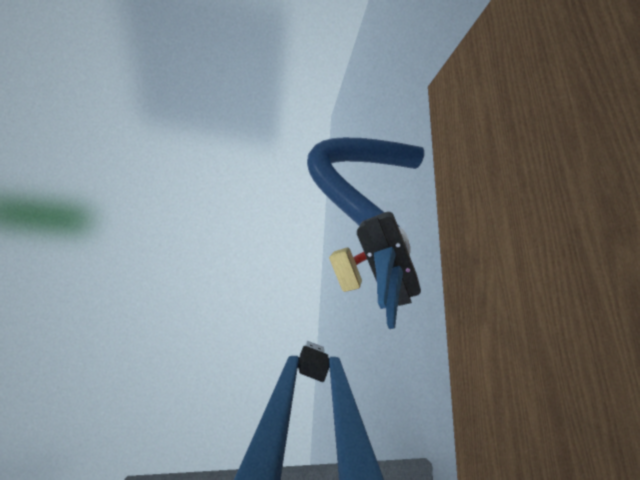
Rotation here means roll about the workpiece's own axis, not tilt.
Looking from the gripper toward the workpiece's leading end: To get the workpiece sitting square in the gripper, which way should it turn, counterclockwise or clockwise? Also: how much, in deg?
19° counterclockwise

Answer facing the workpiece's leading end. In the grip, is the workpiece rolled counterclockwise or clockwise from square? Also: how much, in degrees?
19° counterclockwise

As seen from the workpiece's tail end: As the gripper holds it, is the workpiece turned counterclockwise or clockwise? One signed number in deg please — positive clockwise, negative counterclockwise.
19

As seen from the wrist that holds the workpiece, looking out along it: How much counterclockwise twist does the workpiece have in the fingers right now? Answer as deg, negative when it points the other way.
-19
